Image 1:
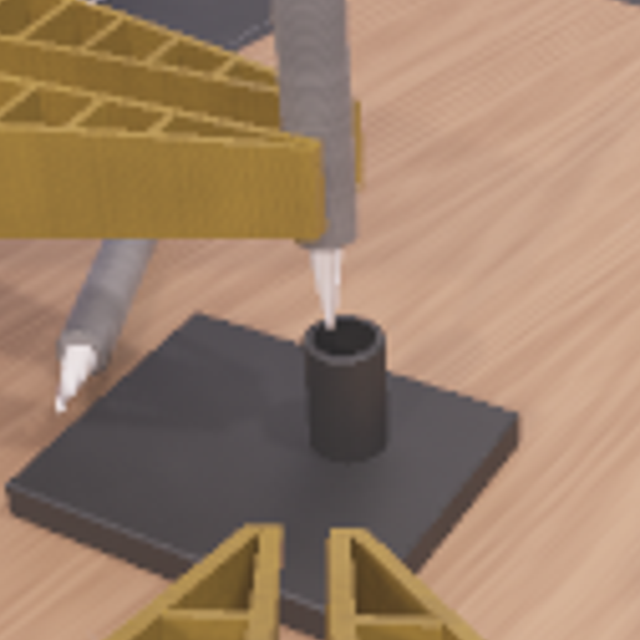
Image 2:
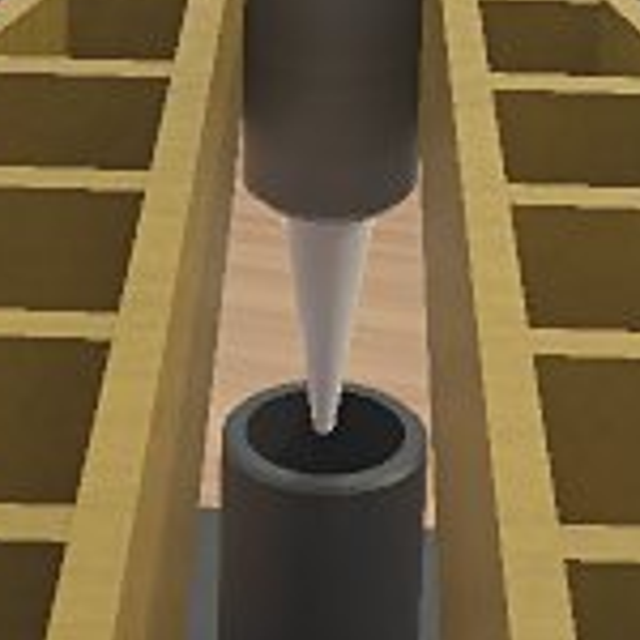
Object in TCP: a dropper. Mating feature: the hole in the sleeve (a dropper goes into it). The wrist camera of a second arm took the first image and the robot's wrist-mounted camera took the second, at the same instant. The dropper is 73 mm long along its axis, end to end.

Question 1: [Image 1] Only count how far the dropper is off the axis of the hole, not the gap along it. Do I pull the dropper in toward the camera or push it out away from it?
Pull it in toward the camera, 1 mm.
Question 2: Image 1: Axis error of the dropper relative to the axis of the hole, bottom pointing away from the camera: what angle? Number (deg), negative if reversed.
-1
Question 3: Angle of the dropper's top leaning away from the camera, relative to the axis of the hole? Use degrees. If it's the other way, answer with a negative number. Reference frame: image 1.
1
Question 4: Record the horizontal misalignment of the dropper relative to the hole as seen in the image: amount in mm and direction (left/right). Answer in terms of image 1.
2 mm left
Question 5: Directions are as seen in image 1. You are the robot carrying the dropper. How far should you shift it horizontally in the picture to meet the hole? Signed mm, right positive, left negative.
+2 mm
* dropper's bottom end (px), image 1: [330, 325]
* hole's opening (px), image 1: [343, 337]
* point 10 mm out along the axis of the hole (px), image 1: [341, 289]
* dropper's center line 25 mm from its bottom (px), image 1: [322, 200]
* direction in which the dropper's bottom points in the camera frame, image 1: [0.07, 0.76, 0.65]
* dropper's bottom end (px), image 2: [323, 427]
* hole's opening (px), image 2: [325, 430]
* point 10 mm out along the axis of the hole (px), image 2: [329, 301]
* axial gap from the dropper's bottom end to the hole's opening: 2 mm
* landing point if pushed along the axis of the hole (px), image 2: [322, 450]
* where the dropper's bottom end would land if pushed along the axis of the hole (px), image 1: [331, 333]
